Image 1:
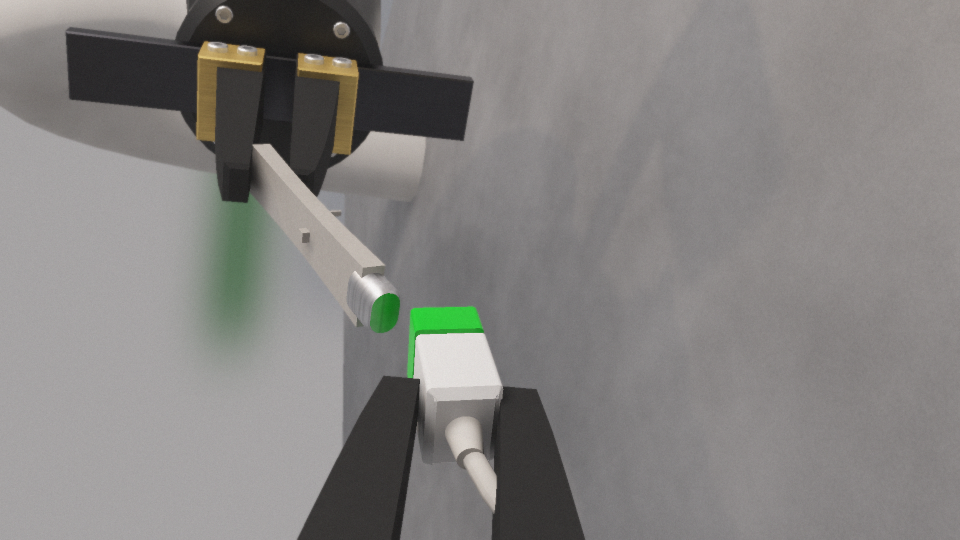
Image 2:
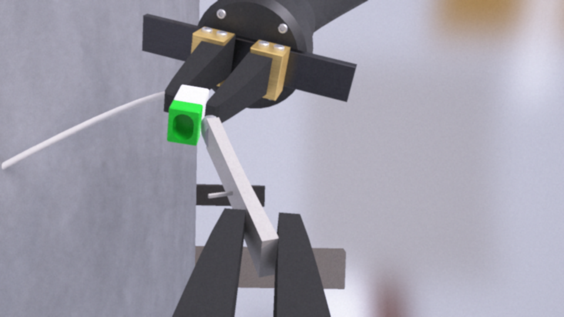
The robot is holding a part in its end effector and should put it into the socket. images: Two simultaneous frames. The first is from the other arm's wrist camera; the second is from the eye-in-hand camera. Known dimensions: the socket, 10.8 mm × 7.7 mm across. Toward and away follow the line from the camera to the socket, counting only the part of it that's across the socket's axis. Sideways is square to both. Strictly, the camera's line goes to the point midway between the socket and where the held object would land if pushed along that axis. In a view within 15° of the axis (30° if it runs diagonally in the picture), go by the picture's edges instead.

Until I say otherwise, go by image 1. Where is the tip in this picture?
(385, 313)
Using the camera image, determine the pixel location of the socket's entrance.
(441, 341)
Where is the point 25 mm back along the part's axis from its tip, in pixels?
(331, 251)
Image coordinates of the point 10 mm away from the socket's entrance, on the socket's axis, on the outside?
(433, 311)
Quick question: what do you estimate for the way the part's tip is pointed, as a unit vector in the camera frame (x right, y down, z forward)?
[0.51, 0.44, -0.74]
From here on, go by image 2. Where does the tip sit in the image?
(208, 125)
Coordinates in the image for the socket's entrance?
(183, 127)
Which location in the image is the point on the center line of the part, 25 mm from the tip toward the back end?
(225, 161)
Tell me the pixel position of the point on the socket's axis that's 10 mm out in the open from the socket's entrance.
(177, 139)
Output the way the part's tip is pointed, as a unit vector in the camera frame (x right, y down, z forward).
[-0.33, -0.51, 0.79]
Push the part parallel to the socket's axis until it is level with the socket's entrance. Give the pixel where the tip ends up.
(210, 121)
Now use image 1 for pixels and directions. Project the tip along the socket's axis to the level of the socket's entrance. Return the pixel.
(386, 322)
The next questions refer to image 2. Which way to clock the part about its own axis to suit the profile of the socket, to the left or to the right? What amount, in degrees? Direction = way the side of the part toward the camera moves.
5.1° right
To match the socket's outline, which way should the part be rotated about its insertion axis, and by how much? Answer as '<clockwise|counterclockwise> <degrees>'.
clockwise 5.1
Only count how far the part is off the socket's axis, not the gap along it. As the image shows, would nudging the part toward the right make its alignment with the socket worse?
Yes
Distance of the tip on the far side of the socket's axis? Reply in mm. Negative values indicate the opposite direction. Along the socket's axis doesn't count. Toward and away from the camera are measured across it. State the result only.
-6.3
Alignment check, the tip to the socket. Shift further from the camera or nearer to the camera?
Further
